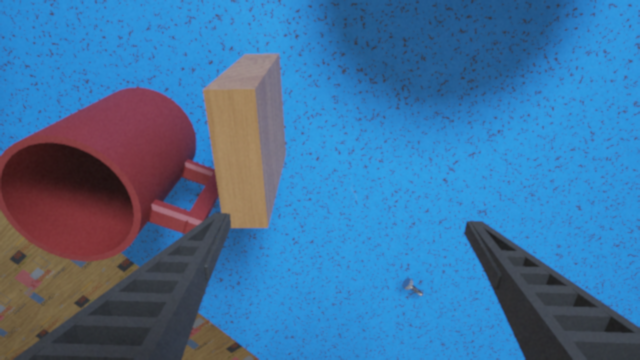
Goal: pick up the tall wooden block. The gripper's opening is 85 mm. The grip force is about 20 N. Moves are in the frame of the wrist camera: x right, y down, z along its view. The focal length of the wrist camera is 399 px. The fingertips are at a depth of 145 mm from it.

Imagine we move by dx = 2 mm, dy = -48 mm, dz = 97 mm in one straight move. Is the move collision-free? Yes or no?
No

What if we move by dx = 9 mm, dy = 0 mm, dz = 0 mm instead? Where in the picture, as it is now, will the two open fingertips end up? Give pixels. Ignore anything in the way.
(254, 219) and (488, 227)

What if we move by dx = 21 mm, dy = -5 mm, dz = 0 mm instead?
(287, 205) and (522, 213)

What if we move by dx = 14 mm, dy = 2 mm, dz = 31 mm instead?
(277, 217) and (470, 224)

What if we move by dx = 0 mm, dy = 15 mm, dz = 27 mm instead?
(245, 247) and (441, 254)
